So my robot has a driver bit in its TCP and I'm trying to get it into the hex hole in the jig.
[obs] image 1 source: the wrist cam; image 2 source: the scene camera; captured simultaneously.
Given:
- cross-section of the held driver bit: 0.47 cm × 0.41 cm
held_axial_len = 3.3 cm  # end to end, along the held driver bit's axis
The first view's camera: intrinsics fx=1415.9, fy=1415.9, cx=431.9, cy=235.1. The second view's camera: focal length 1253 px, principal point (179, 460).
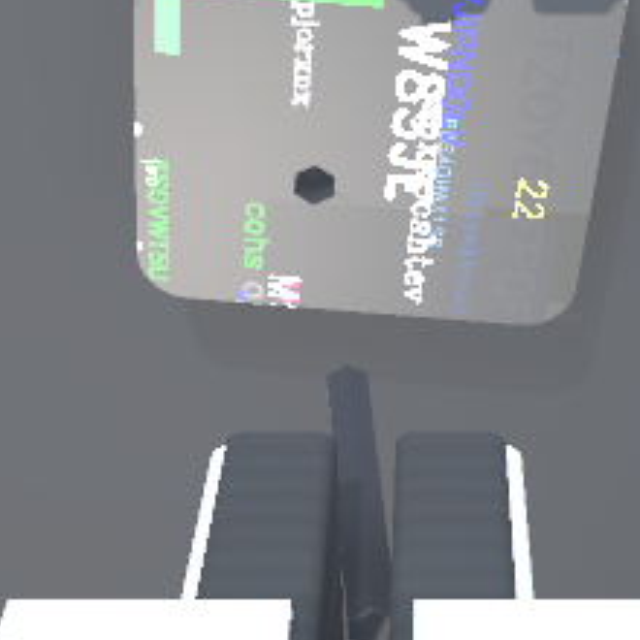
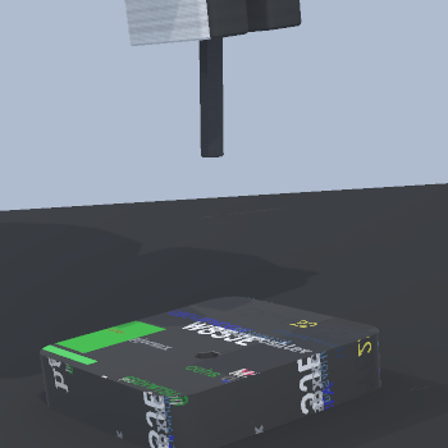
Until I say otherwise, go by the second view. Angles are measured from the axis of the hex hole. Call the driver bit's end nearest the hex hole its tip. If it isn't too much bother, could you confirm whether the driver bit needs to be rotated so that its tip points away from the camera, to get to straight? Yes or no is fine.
Yes

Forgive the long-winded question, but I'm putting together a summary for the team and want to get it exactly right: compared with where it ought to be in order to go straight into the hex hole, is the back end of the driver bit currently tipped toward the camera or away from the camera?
Away

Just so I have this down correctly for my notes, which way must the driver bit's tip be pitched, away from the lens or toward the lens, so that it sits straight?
Away

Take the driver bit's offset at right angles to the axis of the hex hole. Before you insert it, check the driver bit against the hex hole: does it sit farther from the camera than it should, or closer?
Farther

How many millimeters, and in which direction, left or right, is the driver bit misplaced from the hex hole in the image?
5 mm, right

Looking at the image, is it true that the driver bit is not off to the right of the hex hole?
No

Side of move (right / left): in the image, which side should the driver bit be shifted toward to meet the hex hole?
Left

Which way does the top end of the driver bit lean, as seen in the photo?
Right

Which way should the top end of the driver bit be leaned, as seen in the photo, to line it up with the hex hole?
Left
